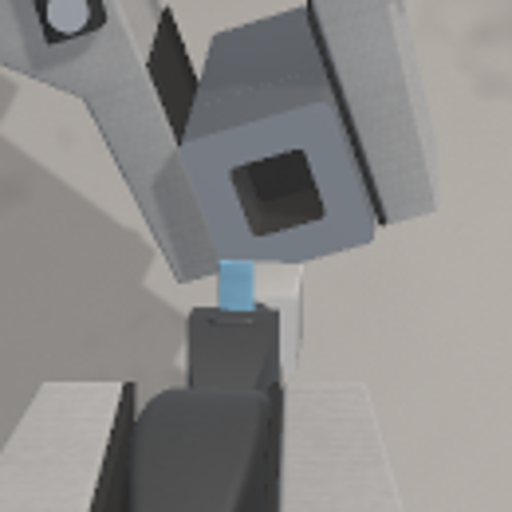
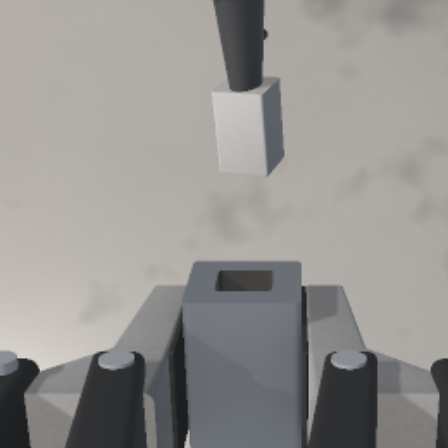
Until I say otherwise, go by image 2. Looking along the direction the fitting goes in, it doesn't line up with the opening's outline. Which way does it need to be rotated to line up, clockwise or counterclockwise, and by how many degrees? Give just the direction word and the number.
counterclockwise 18
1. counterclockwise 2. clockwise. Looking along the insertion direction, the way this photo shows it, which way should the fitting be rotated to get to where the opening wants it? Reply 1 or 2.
1
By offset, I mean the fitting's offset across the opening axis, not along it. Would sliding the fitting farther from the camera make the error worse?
Yes
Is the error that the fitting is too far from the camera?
Yes
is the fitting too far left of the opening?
no
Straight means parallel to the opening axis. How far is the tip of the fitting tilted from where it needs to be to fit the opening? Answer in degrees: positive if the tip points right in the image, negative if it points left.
+3°
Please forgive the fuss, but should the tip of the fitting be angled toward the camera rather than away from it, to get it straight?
Yes
